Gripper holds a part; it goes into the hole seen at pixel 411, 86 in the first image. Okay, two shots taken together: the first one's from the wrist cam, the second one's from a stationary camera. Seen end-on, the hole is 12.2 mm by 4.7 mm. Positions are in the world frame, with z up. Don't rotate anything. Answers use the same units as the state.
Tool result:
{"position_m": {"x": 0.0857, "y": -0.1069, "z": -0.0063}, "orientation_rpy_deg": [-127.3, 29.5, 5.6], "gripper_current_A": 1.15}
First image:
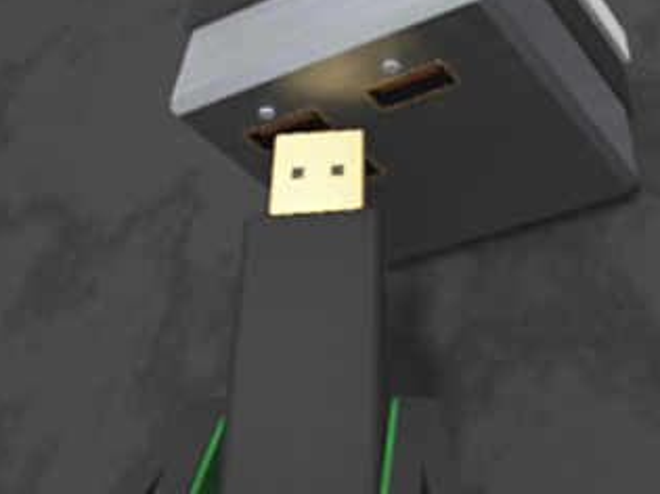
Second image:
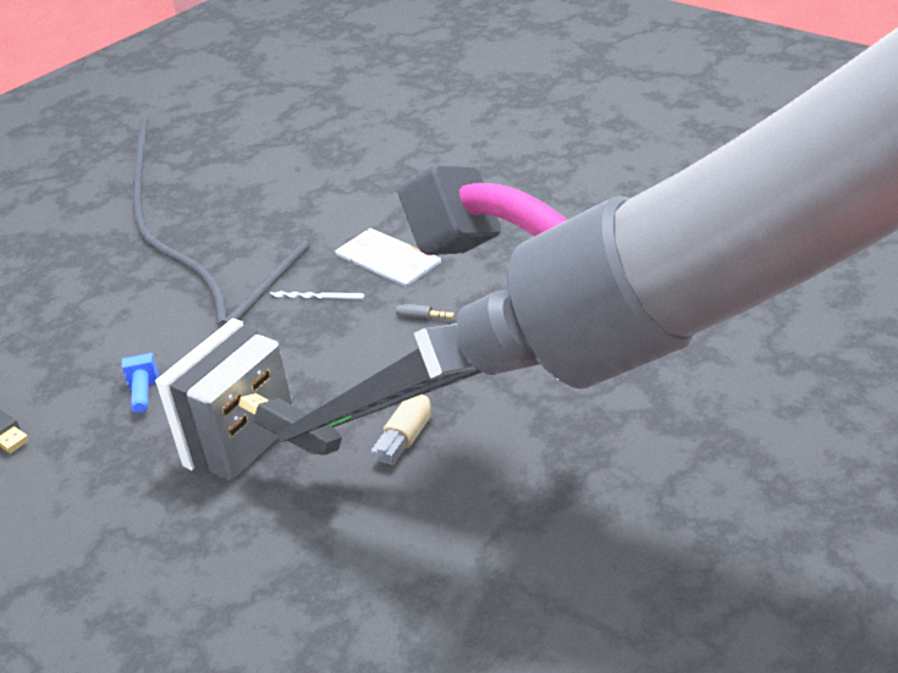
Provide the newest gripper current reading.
1.15 A
